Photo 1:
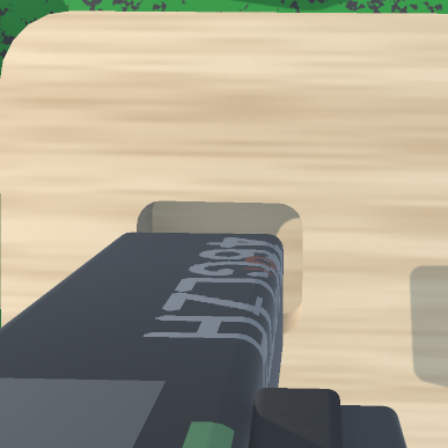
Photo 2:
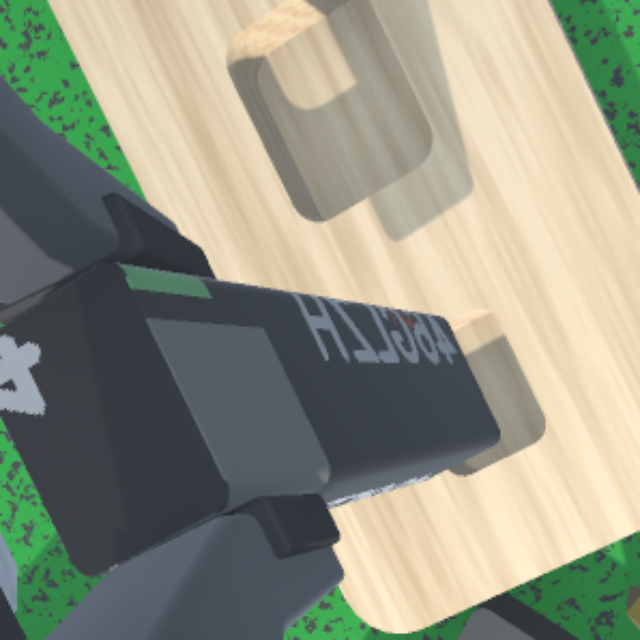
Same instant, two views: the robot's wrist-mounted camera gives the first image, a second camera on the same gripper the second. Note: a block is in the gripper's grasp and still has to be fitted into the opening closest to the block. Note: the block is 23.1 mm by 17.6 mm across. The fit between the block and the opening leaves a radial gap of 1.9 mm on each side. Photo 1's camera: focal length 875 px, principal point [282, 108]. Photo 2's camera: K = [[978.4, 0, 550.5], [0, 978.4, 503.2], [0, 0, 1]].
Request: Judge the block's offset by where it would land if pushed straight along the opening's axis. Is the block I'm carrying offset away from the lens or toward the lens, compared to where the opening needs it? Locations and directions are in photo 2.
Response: It's offset away from the lens.

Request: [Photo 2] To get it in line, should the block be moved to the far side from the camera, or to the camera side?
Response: To the camera side, 0.9 mm.

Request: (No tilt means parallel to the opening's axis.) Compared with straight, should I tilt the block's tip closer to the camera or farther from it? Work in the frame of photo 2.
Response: Farther from the camera.

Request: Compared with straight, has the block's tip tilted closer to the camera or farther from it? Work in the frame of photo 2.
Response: Closer to the camera.
